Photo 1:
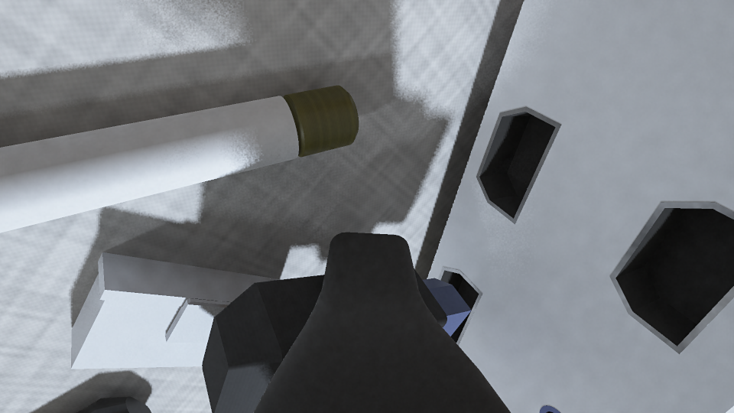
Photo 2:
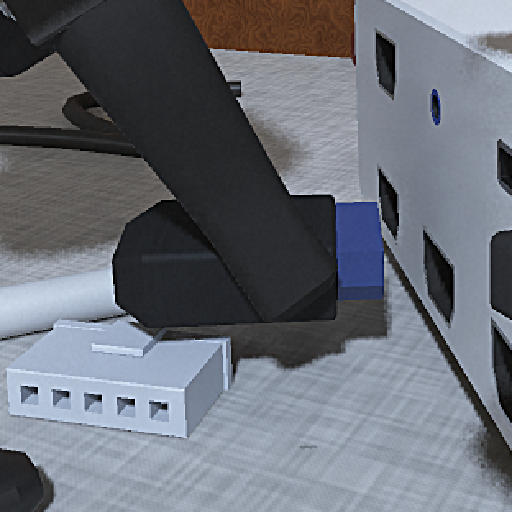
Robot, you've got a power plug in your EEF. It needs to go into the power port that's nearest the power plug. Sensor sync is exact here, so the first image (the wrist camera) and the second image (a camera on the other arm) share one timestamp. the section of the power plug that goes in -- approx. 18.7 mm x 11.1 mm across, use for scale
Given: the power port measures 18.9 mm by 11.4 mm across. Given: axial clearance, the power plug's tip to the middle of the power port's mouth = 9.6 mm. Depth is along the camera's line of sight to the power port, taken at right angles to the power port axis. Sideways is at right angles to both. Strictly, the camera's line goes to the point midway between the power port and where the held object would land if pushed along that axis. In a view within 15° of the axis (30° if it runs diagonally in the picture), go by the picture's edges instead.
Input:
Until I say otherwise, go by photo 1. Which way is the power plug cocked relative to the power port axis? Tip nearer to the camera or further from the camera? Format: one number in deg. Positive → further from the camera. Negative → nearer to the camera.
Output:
+8.1

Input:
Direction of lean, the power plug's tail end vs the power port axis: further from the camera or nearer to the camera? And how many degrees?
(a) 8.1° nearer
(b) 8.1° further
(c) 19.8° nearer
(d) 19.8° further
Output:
a

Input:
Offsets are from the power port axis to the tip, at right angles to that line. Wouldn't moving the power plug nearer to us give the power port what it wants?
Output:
No

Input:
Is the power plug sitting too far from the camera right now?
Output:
No

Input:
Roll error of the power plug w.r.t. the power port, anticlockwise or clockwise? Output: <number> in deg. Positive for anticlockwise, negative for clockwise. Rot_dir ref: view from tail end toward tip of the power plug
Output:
-6.9

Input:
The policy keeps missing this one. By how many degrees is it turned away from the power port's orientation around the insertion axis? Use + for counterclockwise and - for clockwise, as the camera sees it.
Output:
-6.9°

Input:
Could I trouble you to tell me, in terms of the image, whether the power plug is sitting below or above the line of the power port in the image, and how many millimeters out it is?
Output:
Below, 1 mm

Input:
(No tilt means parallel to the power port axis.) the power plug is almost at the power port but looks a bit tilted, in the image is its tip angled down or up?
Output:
its tip is angled down.

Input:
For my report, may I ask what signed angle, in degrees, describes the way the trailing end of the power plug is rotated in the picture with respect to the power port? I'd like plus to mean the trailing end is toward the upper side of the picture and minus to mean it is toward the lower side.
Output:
+4.7°
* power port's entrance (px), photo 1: [451, 305]
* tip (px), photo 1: [435, 316]
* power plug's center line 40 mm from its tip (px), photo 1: [258, 356]
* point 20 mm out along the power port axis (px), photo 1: [382, 328]
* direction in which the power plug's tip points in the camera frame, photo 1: [0.81, -0.02, 0.58]
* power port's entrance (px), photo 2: [438, 278]
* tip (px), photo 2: [381, 252]
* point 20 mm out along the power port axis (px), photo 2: [329, 291]
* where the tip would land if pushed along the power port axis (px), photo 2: [431, 246]
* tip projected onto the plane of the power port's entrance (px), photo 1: [467, 305]

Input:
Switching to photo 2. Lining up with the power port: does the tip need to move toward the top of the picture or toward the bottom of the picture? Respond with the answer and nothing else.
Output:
down
